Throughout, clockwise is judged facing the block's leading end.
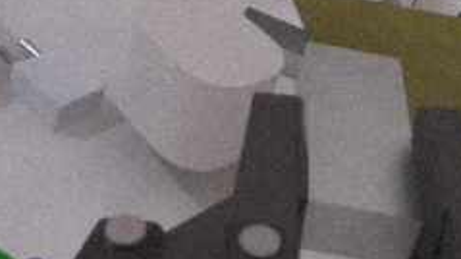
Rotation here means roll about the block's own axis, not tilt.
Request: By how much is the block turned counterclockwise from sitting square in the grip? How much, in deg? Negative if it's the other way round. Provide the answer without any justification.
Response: 7
